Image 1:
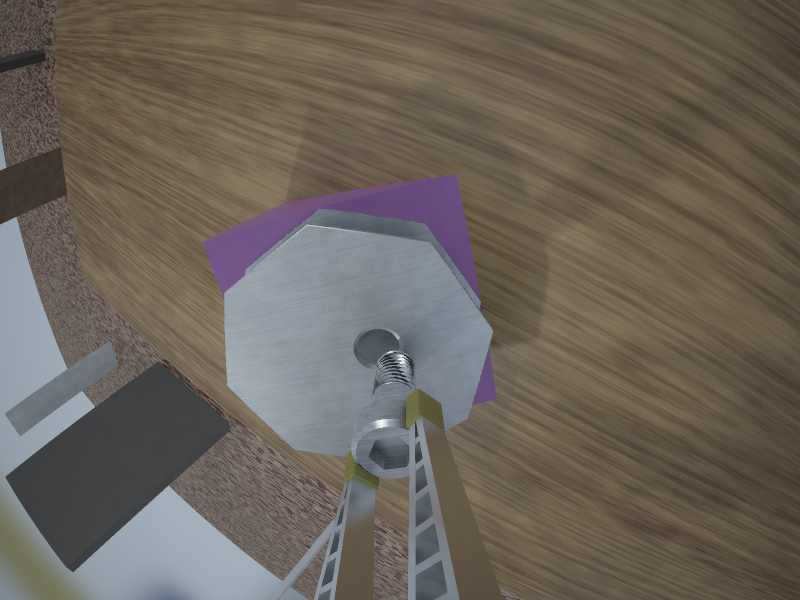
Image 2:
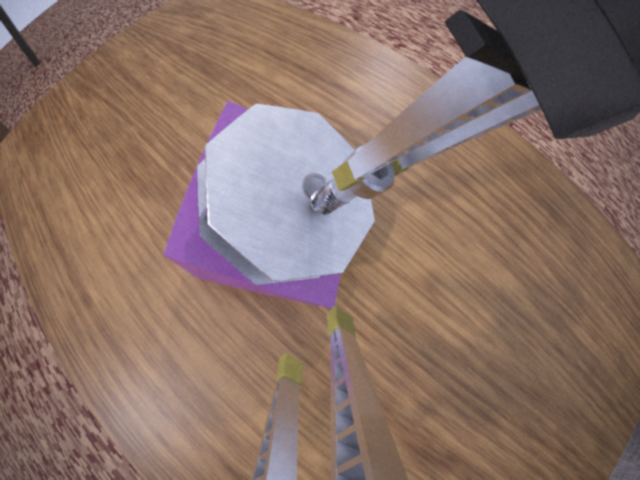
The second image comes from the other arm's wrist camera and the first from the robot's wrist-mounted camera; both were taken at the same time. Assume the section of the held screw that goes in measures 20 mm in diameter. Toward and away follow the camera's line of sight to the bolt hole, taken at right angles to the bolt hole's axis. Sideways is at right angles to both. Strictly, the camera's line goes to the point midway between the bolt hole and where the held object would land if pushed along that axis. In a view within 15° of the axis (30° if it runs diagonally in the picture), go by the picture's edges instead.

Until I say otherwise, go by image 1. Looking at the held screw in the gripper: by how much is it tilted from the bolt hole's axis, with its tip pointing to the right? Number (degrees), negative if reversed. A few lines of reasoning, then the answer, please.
Tip at x=395, y=366
50 mm back along its center line: x=392, y=427
If it were straight, that would be at x=396, y=430
The difference has a component of 3.8 px to the left
At about 2.44 px/mm, that's 3.8 / 2.44 = 1.6 mm
Its back end leans asin(1.6 / 50) = 2° that way, so its tip points to the right
Final answer: 2

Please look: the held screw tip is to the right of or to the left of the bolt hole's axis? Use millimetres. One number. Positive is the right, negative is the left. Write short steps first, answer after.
Tip at x=395, y=366, bolt hole at x=378, y=348
Gap along the axis ≈ 1.5 mm
Pushed straight in, it lands at x=395, y=364
Its miss has a component of 17.6 px to the right
Scale that way ≈ 1.97 px/mm
Offset = 17.6 / 1.97 = 8.9 mm
Final answer: 8.9

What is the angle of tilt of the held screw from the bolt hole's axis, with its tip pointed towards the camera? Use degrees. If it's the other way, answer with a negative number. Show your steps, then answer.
If it were straight, the held screw would be seen about 32° from end-on
It's seen about 30° from end-on
Its back end leans 32 - 30 = 2° nearer to the camera, so its tip points further from the camera
Final answer: -2

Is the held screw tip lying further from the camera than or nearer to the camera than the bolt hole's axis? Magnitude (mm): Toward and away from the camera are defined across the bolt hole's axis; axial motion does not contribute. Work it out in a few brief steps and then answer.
Image 1: tip at x=395, y=366, bolt hole at x=378, y=348
Image 2: tip at x=321, y=203, bolt hole at x=316, y=188
Let g be the gap along the axis, d the offset away from image 1's camera, and s the offset to the right in image 1
s ≈ 8.9 mm
In image 1 it looks 8.3 mm out along the axis: 0.5 g + 0.87 d - 0.04 s = 8.3
In image 2 it looks -3.5 mm out along the axis: 0.59 g - 0.75 d + 0.29 s = -3.5
Solving: g = 1.4 mm, d = 9.2 mm
Final answer: Further, 9.2 mm
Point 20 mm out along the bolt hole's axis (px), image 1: x=377, y=370
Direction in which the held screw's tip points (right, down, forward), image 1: [0.02, -0.37, 0.93]
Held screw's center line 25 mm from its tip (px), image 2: x=339, y=191
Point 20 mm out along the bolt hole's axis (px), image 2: x=330, y=178
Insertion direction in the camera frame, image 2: [-0.50, 0.18, 0.85]
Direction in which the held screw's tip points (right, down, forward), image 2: [-0.49, 0.23, 0.84]
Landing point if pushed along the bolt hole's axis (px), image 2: x=320, y=203
